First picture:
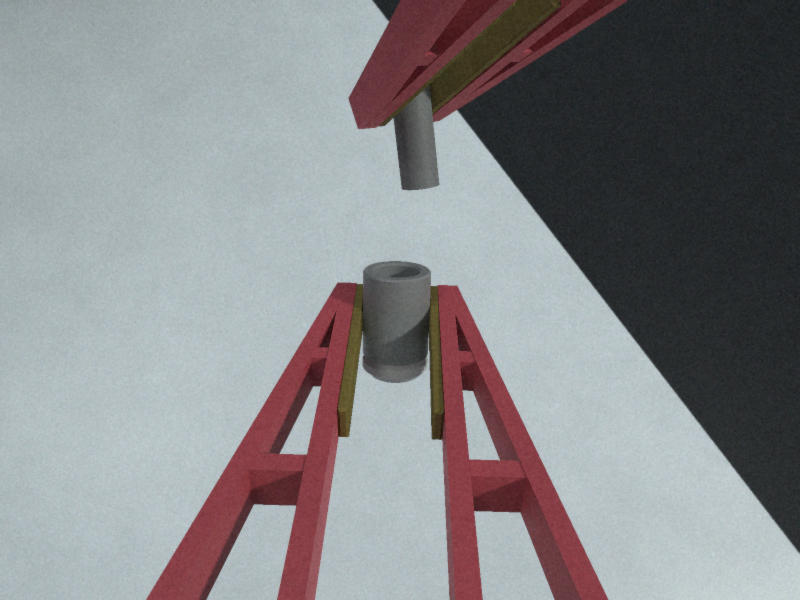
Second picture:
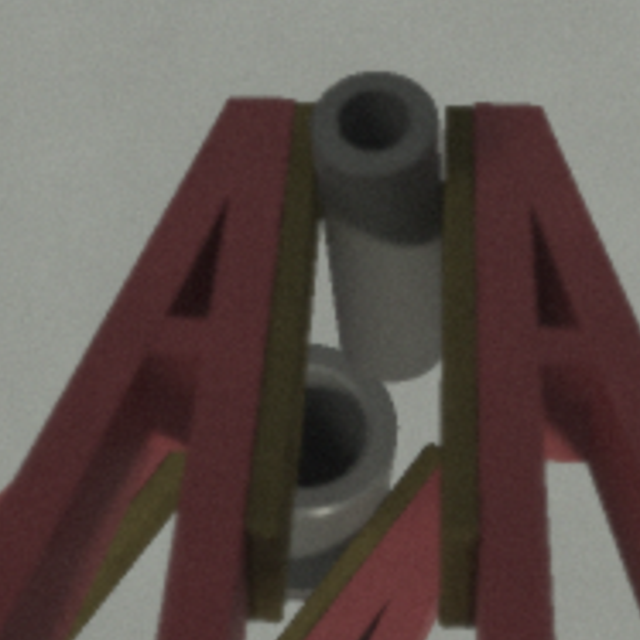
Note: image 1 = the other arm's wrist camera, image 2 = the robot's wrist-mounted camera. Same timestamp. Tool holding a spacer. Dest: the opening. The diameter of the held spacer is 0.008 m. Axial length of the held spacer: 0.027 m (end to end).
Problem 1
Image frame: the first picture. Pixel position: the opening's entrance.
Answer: (397, 270)

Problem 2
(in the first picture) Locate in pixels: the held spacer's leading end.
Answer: (420, 186)

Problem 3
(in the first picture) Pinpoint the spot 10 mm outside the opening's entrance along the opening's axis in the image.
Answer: (397, 224)

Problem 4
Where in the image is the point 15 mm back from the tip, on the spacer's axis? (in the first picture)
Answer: (412, 113)

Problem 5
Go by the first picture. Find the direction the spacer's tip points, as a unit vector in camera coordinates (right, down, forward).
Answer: [0.12, 0.94, 0.31]

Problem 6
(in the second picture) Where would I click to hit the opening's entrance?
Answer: (305, 426)

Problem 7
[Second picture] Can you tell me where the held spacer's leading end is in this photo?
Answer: (394, 333)

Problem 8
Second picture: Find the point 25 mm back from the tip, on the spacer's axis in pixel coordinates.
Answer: (375, 136)

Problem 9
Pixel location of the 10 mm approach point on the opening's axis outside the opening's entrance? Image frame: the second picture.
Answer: (308, 376)

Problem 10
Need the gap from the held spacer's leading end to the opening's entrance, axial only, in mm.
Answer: 17.3 mm

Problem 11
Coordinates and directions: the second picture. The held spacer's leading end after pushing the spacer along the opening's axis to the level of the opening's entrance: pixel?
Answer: (381, 423)

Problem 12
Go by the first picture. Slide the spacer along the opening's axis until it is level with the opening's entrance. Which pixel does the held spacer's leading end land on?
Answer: (418, 265)

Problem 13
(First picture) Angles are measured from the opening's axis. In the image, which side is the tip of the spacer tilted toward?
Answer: Right

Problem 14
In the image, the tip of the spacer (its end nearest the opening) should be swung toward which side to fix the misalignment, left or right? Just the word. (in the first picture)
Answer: left

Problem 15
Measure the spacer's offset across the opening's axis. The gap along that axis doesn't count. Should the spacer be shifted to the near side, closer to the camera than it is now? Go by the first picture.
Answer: Yes

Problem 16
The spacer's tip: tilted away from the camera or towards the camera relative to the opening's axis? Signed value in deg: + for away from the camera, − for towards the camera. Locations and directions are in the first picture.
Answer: -0.7

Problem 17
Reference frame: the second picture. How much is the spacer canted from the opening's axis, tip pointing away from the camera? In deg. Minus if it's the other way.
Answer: -4.9

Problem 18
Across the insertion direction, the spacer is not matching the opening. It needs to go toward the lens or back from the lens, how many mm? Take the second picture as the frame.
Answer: Toward the lens, 0.9 mm.

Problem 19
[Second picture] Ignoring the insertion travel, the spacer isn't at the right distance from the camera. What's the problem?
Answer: It's too far from the camera.
